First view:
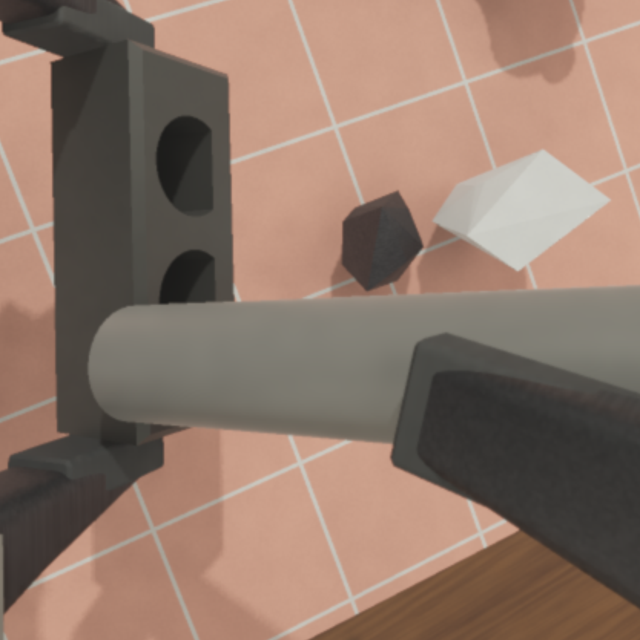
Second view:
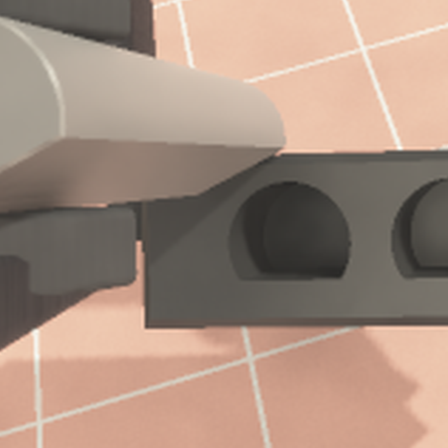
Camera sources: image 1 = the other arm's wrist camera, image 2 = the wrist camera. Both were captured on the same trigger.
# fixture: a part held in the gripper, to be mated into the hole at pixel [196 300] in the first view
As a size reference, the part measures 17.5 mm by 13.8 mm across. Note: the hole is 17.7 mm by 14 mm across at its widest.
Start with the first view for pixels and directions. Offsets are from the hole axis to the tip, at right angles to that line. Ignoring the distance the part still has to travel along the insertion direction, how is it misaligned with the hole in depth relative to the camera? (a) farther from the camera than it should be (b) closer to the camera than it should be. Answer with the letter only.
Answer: b
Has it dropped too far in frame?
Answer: Yes
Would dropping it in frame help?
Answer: No
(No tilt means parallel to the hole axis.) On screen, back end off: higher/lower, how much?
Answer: Higher, 2°
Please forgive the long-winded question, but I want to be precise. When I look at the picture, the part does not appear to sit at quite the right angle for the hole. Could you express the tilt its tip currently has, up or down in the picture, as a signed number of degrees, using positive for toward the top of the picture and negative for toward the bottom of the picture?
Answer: -2°
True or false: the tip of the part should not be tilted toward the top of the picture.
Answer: False
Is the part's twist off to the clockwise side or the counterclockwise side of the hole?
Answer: counterclockwise
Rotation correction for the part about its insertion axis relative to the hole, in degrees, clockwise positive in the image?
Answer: +26
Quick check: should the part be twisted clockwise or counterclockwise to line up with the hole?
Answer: clockwise
